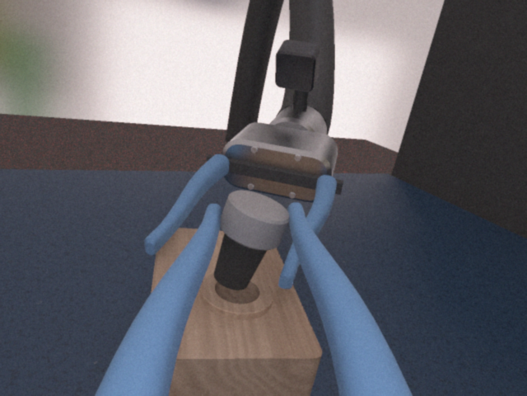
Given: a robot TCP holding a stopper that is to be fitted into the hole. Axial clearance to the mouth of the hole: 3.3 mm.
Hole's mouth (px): x=237, y=289
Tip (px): x=231, y=278
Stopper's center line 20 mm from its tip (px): x=245, y=243
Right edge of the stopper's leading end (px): x=248, y=284
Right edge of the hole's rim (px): x=259, y=293
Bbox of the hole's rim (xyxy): [214, 277, 259, 303]
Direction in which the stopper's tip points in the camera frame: [-0.35, 0.87, 0.33]
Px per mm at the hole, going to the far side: 1.2
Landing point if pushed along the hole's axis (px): x=230, y=284

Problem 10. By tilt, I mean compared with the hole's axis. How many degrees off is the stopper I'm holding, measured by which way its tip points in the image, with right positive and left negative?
-11°

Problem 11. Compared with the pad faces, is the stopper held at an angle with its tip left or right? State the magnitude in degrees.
21° left

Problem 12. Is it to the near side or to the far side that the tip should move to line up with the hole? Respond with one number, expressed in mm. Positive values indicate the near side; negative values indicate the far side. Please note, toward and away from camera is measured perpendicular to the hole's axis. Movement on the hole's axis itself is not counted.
3.5

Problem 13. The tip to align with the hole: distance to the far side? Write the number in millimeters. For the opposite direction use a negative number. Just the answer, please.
-3.5
